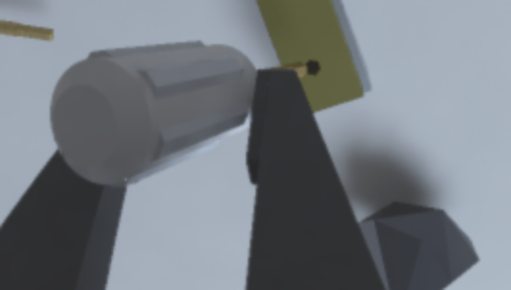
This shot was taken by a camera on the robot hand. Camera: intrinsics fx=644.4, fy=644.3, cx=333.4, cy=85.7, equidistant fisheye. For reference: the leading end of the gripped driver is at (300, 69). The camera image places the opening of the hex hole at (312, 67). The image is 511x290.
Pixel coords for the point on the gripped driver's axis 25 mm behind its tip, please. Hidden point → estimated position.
(261, 79)
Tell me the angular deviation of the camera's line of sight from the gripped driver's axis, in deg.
19
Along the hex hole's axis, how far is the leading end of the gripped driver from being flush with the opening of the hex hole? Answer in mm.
Can't tell exactly when looking along the axis: probably 0 to 17 mm. A side view would help.
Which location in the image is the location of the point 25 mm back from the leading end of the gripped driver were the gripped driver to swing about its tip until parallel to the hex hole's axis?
(291, 99)
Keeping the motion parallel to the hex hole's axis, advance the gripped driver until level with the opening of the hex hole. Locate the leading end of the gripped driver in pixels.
(302, 62)
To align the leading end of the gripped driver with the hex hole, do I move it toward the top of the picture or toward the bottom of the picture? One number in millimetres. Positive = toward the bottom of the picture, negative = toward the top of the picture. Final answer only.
1.3
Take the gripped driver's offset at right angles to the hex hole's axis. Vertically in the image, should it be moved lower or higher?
Lower
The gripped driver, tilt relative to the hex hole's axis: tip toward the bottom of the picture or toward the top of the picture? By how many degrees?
9° down
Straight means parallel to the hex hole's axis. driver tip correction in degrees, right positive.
-14
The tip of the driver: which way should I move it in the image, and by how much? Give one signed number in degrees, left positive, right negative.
14°
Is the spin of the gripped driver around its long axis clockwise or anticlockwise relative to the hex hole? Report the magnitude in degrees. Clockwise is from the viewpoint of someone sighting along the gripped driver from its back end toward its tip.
Unclear from this view: somewhere between 22° clockwise and 8° anticlockwise. A closer look or another angle would help.
